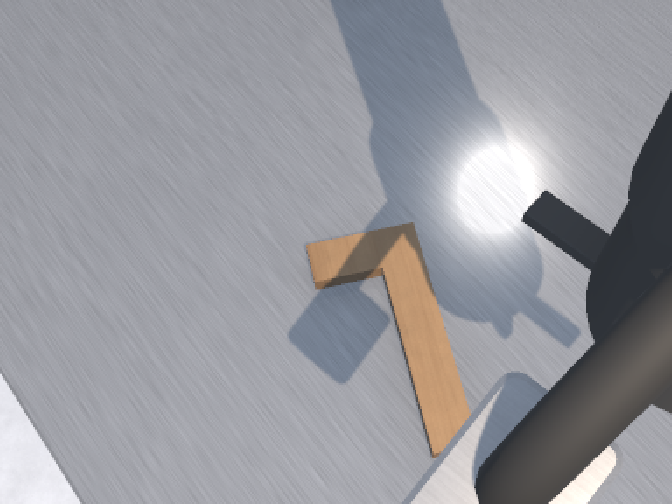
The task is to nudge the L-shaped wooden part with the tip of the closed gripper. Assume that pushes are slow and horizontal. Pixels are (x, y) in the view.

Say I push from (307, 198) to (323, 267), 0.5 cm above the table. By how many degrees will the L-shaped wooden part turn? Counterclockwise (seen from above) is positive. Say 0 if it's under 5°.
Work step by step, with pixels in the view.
In the view, it goes mostly down.
The center of mass is at (403, 316).
The push's line passes left of the center of mass.
Pushing down, left of the center of mass, turns it counterclockwise.
Answer: 7
